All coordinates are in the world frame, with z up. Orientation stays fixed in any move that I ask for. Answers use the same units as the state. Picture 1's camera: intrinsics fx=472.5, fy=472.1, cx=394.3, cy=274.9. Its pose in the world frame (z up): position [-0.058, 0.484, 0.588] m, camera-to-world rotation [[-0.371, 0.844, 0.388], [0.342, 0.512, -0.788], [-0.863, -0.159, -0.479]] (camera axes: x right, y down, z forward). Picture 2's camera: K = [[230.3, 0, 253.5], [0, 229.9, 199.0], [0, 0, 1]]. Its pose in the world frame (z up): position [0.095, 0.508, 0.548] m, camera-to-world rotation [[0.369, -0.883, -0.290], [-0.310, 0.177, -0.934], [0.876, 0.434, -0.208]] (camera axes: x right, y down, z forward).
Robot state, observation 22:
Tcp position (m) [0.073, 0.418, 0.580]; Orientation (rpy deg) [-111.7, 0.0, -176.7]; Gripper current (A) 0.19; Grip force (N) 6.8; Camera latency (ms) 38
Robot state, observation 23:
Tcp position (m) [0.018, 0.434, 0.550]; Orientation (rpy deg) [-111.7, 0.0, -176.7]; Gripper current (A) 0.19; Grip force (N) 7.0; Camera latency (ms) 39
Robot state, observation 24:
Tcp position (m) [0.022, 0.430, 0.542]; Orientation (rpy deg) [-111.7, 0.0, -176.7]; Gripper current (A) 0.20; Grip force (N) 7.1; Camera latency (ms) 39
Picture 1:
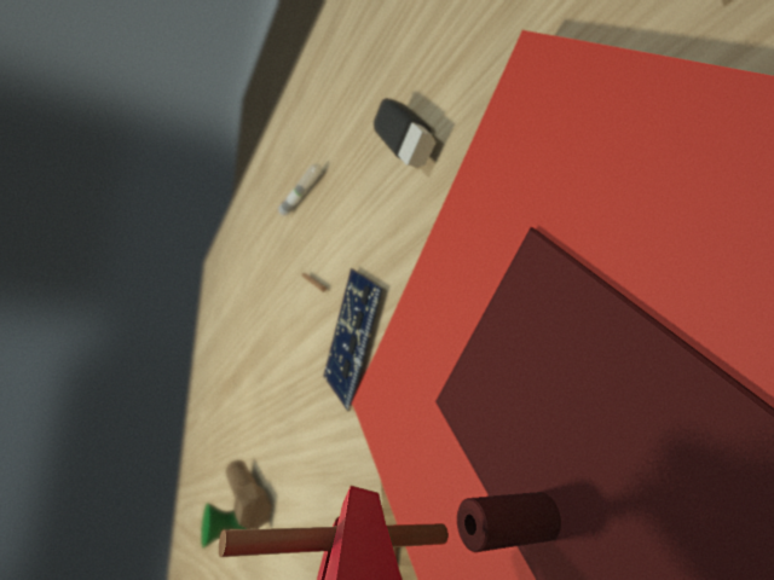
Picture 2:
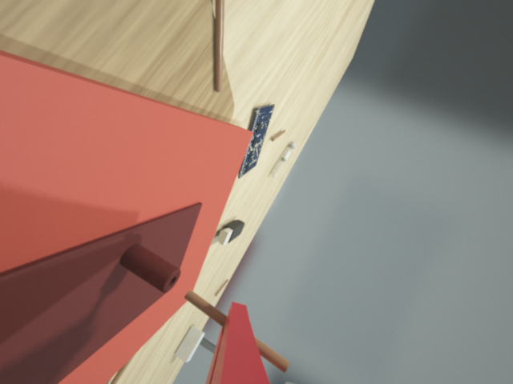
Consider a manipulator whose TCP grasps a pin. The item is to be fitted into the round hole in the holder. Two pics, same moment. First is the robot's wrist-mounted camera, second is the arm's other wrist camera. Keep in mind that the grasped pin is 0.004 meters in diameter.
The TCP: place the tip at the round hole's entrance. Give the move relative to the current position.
[0.000, -0.001, -0.008]

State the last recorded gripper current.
0.20 A
